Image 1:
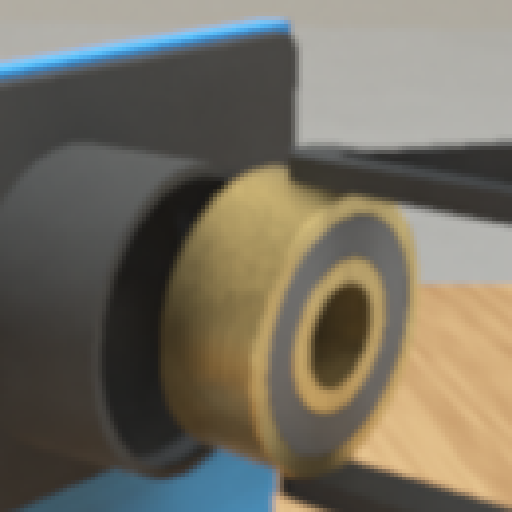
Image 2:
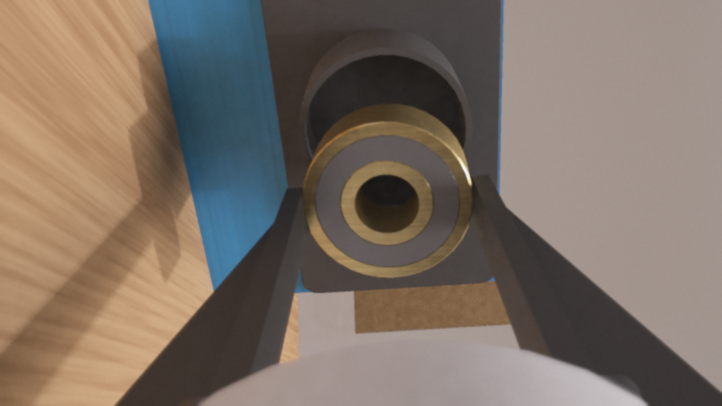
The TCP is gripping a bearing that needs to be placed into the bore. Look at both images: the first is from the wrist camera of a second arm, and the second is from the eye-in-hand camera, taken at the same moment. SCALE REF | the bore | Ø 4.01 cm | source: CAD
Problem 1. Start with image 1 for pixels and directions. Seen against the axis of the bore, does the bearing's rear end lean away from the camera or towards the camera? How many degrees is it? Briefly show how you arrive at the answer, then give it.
If it were straight, the bearing would be seen about 59° from end-on
It's seen about 57° from end-on
Its rear end leans 59 - 57 = 2° towards the camera, so its leading end points away from the camera
Answer: 2° towards
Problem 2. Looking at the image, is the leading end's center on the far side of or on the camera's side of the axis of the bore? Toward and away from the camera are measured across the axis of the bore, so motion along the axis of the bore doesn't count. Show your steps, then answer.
Image 1: leading end at [250, 307], bore at [189, 321]
Image 2: leading end at [388, 180], bore at [385, 134]
Let g be the gap along the axis, d the offset away from image 1's camera, and s the offset downward in image 1
s ≈ -3.7 mm
In image 1 it looks 7.7 mm out along the axis: 0.84 g + 0.54 d = 7.7
In image 2 it looks 11.4 mm out along the axis: 0.36 g + 0.88 d - 0.3 s = 11.4
Solving: g = 2.2 mm, d = 10.8 mm
Answer: Far side
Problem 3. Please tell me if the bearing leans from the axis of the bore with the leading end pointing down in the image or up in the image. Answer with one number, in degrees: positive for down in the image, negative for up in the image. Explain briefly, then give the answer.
Leading end at [250, 307]
10 mm back along its center line: [310, 326]
If it were straight, that would be at [313, 320]
The difference has a component of 5.6 px down in the image
At about 7.41 px/mm, that's 5.6 / 7.41 = 0.8 mm
Its rear end leans asin(0.8 / 10) = 5° that way, so its leading end points up in the image
Answer: -5
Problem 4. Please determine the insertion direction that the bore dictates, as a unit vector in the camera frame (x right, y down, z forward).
[-0.74, -0.11, 0.66]
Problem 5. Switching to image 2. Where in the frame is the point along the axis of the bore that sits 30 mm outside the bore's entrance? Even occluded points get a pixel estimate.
[389, 187]
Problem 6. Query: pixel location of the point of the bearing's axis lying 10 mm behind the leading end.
[387, 196]
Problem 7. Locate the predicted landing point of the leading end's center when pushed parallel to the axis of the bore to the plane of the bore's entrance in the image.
[388, 176]
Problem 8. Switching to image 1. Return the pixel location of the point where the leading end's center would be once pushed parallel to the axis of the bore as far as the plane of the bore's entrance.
[235, 304]
